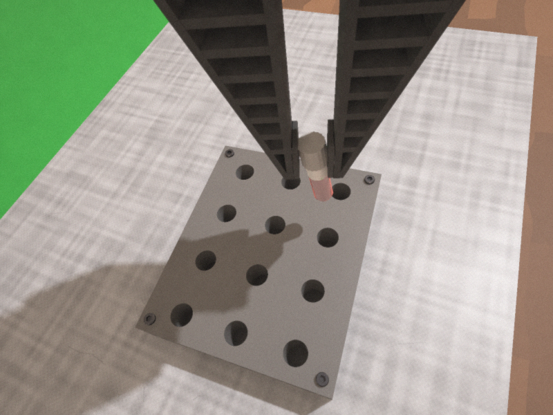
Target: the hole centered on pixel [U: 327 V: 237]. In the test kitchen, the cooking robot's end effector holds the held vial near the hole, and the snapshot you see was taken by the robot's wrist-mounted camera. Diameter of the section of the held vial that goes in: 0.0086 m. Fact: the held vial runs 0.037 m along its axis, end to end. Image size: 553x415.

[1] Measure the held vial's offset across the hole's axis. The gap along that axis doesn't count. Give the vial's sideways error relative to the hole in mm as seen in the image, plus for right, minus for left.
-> -2 mm
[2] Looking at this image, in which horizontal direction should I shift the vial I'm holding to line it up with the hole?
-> To the right.
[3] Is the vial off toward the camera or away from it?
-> away
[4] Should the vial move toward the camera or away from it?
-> toward
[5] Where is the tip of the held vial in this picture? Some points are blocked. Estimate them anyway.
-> x=323, y=194
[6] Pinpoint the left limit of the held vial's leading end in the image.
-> x=315, y=194
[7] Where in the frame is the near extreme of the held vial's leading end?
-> x=323, y=201
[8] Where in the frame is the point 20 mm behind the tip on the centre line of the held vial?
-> x=317, y=168
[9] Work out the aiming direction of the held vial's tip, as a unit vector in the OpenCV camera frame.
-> [0.24, 0.50, 0.83]
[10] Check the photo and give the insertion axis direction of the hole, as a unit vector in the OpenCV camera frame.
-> [0.12, 0.51, 0.85]
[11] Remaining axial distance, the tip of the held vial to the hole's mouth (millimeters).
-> 23 mm
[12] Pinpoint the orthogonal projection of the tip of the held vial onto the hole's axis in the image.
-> x=327, y=215
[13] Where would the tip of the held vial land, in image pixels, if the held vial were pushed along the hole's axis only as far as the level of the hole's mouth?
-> x=324, y=218
